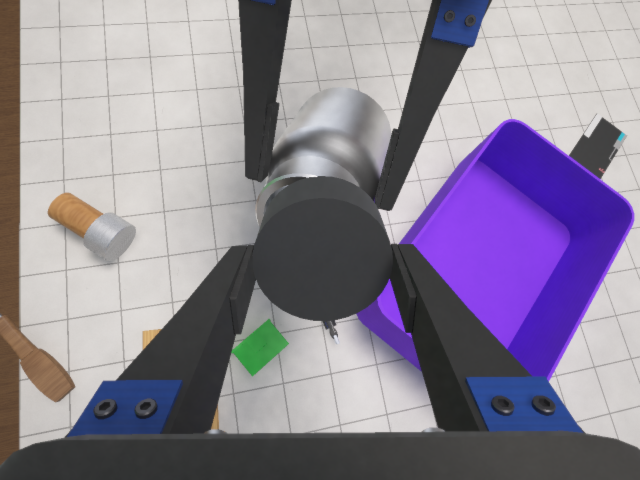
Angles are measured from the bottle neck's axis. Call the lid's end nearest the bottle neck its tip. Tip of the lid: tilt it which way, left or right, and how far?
8° to the right

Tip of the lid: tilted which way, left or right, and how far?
8° to the left

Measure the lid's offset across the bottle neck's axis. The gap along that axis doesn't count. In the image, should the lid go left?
Yes

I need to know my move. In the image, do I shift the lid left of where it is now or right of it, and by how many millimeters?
Left of it, 8.8 mm

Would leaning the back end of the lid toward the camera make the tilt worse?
Yes

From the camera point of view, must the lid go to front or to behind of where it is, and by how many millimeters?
To behind, 3.3 mm

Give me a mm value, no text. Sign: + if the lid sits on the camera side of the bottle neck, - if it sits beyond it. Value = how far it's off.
3.3

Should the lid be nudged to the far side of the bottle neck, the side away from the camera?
Yes
